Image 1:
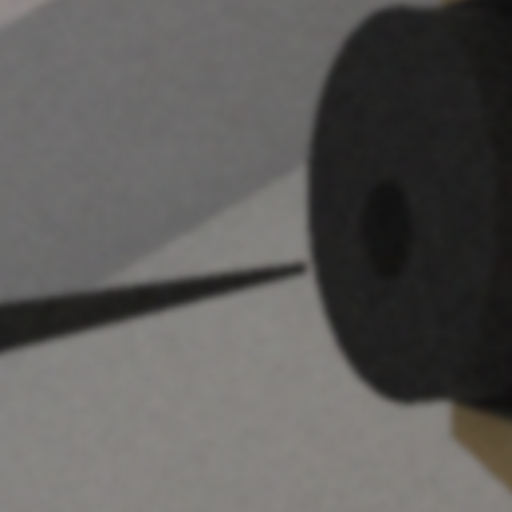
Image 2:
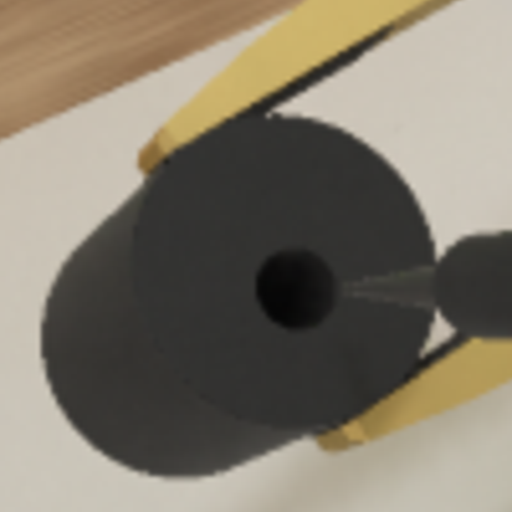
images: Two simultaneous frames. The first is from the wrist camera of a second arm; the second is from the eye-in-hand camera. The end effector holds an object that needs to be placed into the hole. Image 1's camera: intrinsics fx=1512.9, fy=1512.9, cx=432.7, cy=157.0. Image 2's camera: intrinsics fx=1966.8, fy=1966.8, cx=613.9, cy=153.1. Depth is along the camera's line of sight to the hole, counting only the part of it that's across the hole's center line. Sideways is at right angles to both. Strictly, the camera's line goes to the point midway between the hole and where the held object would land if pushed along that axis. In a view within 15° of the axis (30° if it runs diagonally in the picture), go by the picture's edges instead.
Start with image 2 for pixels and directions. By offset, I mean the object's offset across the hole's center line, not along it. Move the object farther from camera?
No
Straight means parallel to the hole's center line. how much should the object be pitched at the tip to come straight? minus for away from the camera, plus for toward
+8°
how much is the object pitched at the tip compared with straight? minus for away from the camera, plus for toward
-8°
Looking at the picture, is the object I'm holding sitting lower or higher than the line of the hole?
lower
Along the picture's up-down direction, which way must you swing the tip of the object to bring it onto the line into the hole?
Downward
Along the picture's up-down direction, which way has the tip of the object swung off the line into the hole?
Upward
